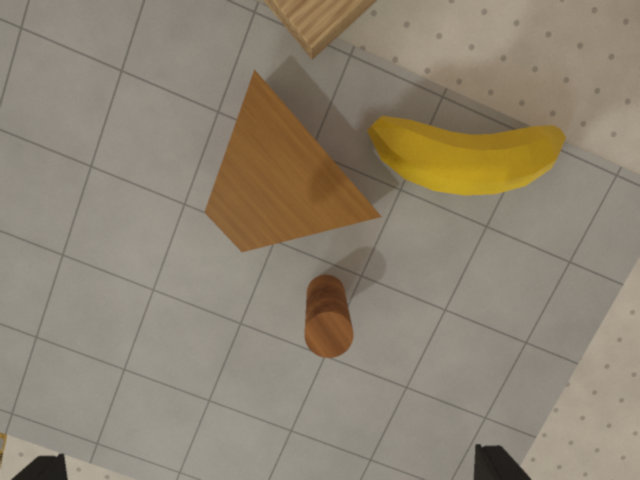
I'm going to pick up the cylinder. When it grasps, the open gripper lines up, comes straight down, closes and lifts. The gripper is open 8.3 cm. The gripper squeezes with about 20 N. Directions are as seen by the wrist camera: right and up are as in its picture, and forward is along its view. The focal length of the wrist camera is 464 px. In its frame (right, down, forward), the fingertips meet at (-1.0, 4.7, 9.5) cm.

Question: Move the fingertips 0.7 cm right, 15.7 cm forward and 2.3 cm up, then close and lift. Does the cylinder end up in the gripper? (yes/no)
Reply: no

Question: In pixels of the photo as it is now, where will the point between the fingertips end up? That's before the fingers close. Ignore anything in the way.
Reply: (314, 284)
